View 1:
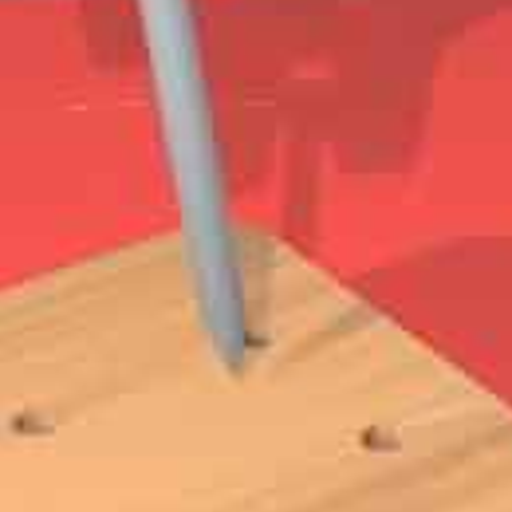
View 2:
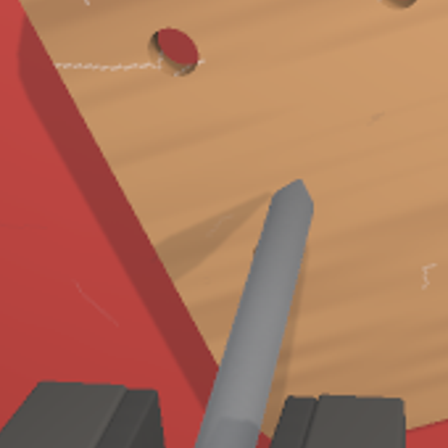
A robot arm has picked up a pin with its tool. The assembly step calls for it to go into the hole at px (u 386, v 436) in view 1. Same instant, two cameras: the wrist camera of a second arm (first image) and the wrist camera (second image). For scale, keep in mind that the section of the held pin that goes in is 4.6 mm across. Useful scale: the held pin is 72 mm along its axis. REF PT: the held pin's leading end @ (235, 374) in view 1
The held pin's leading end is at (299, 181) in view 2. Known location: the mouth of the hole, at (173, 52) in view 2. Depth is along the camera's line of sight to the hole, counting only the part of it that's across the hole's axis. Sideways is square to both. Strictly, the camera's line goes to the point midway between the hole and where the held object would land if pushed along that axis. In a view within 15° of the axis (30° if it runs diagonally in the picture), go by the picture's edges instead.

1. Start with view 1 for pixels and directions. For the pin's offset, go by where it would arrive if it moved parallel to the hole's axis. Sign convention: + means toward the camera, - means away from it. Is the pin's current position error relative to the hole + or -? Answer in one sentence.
The error is -.
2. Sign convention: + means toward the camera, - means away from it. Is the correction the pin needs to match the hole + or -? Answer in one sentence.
The correction is +.
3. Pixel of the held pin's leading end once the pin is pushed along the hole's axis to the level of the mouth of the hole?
(237, 395)
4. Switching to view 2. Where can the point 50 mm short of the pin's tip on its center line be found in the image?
(234, 416)
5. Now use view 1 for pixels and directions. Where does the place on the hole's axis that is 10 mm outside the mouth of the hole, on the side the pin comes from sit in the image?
(378, 353)
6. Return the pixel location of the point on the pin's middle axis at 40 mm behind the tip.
(169, 27)
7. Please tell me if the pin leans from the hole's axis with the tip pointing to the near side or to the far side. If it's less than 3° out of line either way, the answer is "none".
none
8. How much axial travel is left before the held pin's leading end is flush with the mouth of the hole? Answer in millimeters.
3 mm
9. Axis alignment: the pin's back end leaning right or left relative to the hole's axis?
Left
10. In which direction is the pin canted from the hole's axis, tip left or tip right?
Right
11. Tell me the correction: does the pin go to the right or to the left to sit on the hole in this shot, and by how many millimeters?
To the right, 15 millimeters
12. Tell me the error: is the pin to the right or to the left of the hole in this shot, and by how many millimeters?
To the left, 15 millimeters
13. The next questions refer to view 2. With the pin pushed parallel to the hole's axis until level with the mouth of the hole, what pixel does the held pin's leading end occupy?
(303, 172)
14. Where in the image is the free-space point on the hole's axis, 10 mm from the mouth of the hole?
(149, 82)
